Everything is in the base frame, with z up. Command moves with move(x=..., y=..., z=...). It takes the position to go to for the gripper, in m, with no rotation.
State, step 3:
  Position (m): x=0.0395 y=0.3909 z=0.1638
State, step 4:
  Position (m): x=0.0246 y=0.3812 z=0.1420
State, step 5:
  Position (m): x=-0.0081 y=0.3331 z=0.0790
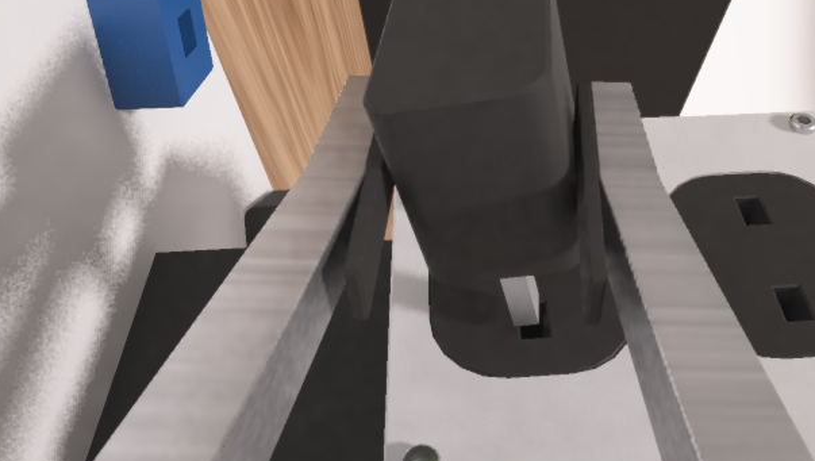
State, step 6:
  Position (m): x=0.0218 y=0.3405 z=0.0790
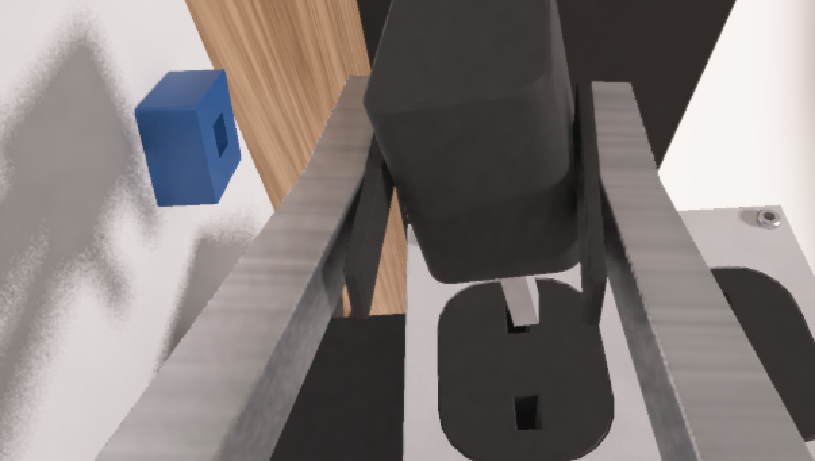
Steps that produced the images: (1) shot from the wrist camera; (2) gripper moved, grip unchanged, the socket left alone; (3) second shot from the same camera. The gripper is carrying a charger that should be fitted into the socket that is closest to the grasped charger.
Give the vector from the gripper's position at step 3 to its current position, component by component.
x=-0.0177 y=-0.0504 z=-0.0848
